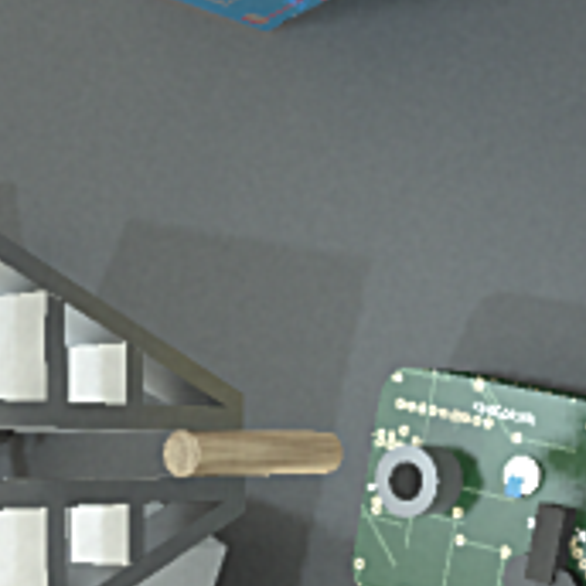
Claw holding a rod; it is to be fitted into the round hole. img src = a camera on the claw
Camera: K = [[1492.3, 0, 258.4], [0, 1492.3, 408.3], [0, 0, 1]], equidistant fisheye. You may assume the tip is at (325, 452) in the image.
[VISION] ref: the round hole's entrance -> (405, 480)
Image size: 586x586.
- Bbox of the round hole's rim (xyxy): [388, 460, 423, 501]
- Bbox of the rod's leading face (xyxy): [309, 432, 342, 472]
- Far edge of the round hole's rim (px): (388, 481)
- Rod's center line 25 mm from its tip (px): (202, 453)
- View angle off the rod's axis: 35 deg
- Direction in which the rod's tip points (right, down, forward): [0.60, 0.02, 0.80]
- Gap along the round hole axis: 26.8 mm
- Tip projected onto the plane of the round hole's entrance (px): (431, 451)
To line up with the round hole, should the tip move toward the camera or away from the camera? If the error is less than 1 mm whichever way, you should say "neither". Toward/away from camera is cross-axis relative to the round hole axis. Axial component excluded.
Away
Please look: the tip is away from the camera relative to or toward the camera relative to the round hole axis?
Toward
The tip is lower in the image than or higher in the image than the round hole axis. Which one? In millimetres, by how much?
Higher, 4.2 mm
